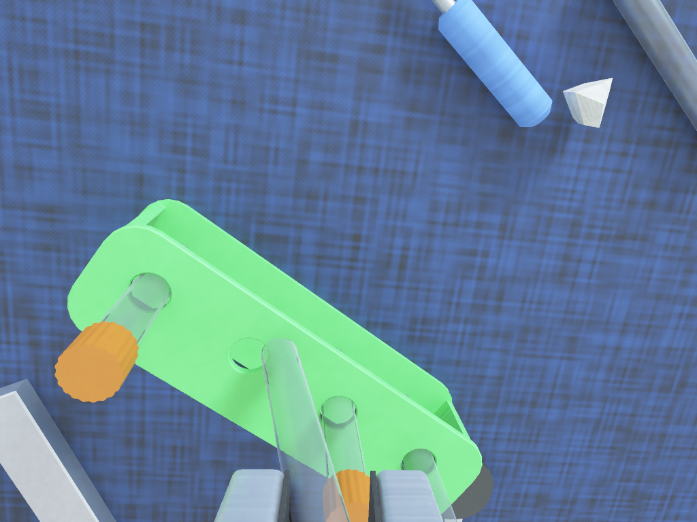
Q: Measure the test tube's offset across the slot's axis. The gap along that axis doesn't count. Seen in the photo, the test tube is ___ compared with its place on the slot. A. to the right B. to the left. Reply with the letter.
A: A
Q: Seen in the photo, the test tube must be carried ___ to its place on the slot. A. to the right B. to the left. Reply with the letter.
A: B
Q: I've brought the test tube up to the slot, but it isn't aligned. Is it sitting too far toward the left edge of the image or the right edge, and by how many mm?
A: The right edge, 7.5 mm
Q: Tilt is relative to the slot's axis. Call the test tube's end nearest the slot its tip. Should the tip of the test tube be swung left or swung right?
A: It should be swung right.
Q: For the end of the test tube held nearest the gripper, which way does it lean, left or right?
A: right
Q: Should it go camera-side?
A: No.
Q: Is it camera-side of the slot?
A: Yes.
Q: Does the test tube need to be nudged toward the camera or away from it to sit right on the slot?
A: Away from it
